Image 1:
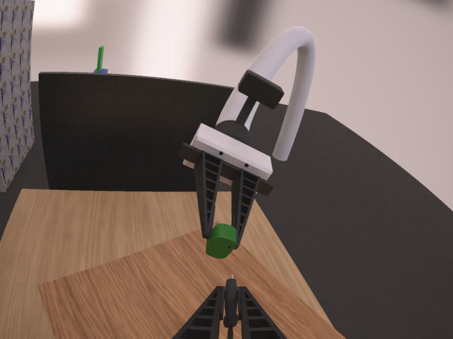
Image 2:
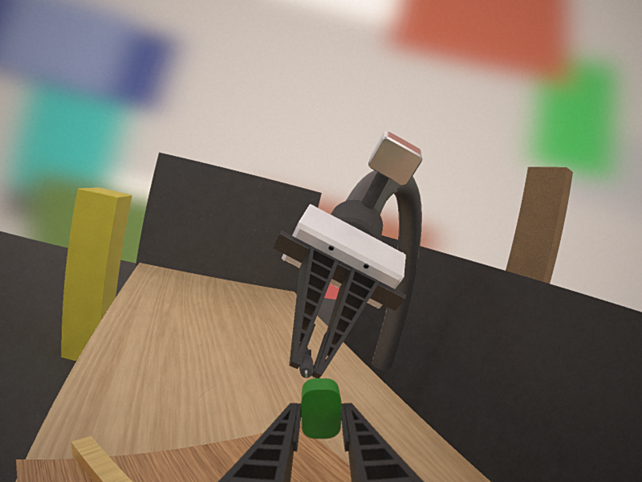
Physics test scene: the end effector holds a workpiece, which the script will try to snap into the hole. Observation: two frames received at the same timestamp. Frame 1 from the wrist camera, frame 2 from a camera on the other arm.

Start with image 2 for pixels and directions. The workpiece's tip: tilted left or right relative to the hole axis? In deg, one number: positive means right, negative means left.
0
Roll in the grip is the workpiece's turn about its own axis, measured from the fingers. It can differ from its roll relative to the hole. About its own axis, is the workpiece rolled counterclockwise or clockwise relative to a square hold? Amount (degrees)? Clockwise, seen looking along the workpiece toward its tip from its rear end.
Hard to tell from this view: probably between 54° clockwise and 15° clockwise. I'd look again from closer, or from another side.
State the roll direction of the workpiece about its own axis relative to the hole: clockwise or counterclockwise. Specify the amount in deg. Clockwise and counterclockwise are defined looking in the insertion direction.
Can't tell exactly from this view: somewhere between 30° clockwise and 9° counterclockwise. A closer look or another angle would help.
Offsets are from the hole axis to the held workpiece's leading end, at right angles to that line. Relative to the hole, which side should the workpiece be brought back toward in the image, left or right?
Right
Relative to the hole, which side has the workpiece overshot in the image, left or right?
Left
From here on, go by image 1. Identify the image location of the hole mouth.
(229, 247)
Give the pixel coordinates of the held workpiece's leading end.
(231, 275)
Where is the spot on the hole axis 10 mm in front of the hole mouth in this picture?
(229, 256)
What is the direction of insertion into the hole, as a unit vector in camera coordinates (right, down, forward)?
[0.03, -0.57, 0.82]
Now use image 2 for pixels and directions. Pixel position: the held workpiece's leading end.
(306, 375)
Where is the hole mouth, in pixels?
(310, 393)
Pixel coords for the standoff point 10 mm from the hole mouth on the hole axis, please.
(310, 386)
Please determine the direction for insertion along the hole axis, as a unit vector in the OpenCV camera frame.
[0.03, 0.00, -1.00]
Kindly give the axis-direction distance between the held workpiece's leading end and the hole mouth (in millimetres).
27.3 mm
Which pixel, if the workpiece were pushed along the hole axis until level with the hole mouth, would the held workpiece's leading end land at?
(305, 393)
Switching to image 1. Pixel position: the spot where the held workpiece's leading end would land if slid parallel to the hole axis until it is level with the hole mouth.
(231, 248)
